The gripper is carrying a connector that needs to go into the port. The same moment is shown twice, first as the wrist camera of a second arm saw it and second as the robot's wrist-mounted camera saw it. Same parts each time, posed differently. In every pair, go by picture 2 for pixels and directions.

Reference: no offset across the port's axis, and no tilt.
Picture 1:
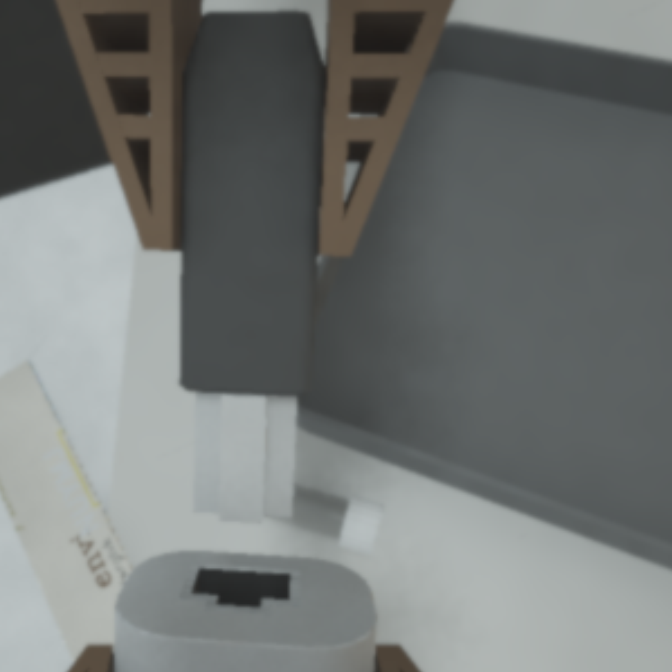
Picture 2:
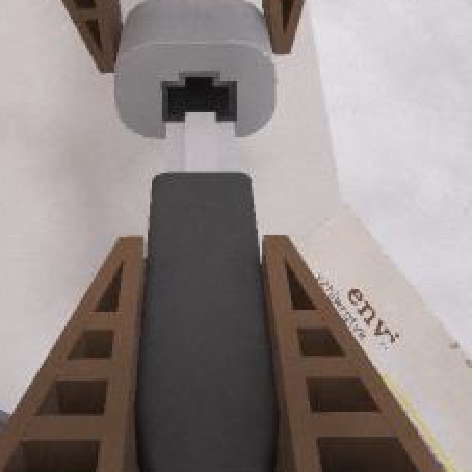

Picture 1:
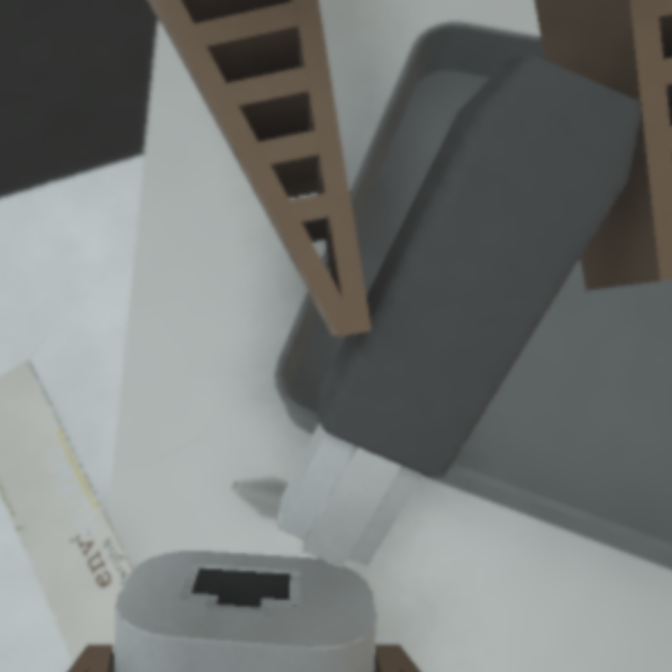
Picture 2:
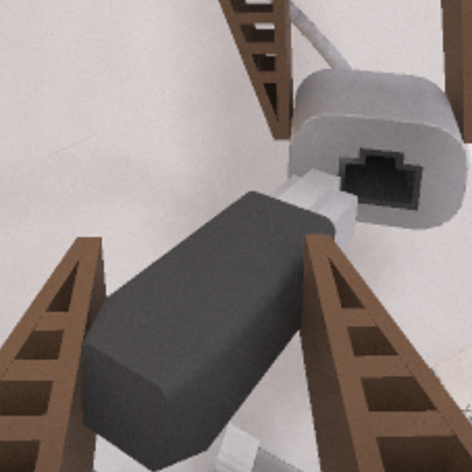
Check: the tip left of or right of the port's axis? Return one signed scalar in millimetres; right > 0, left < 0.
-9.5

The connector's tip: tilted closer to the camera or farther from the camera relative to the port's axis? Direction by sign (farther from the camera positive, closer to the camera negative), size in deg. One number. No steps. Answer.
14.6

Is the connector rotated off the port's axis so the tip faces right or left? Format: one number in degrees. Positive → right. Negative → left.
20.1

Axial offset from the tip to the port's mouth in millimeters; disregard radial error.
7.3 mm

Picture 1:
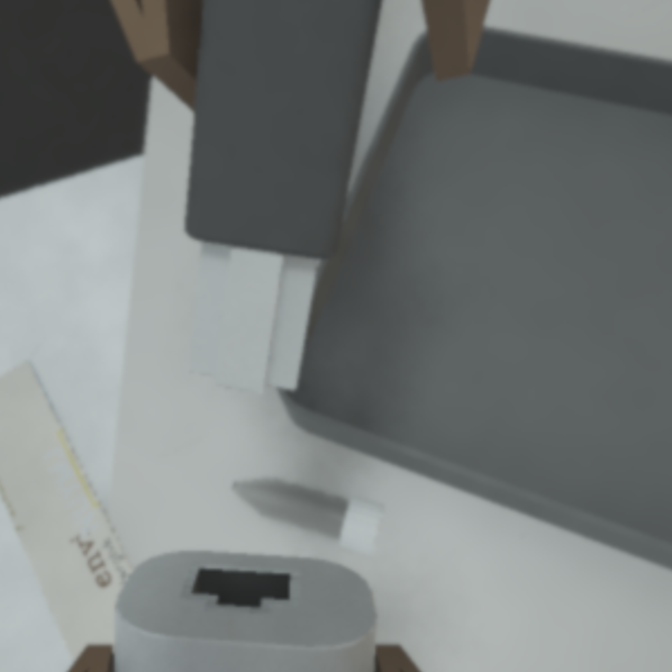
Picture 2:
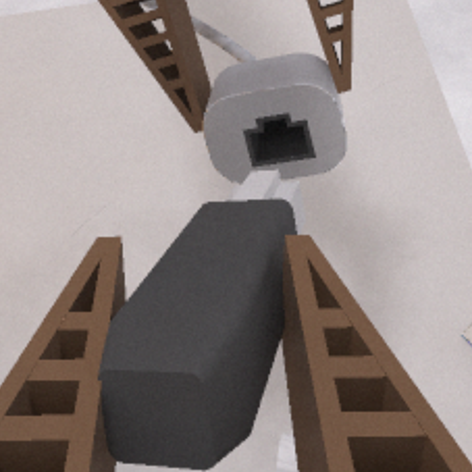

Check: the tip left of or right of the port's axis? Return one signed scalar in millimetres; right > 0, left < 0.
-1.2

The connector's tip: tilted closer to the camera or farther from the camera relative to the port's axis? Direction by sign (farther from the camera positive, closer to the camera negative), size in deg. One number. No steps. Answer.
11.6

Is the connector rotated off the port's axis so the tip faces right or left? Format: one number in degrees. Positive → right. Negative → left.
10.1

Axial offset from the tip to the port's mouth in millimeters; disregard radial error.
27.9 mm

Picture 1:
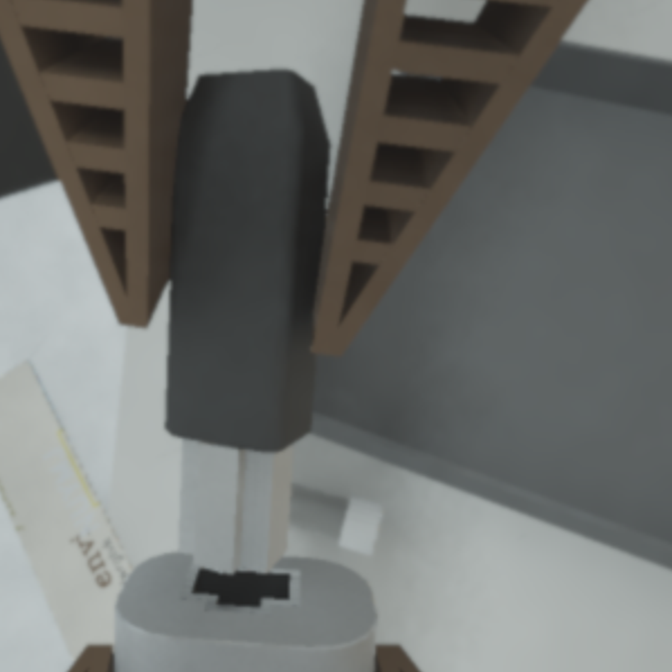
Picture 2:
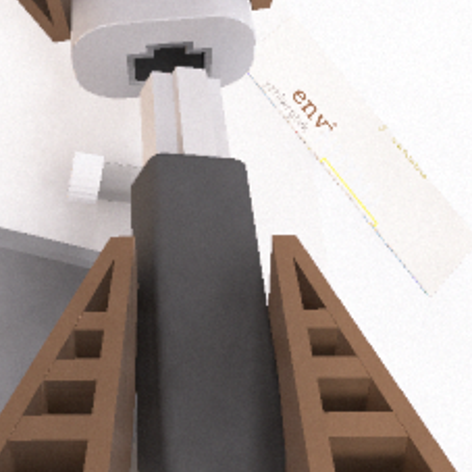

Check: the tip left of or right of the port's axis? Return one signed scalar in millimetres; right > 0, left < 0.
1.3

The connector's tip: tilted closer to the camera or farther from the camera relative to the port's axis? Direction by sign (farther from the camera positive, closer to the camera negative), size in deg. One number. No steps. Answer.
-0.9

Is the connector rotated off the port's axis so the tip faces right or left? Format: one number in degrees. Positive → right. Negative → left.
1.4

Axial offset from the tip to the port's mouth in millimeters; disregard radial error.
4.4 mm
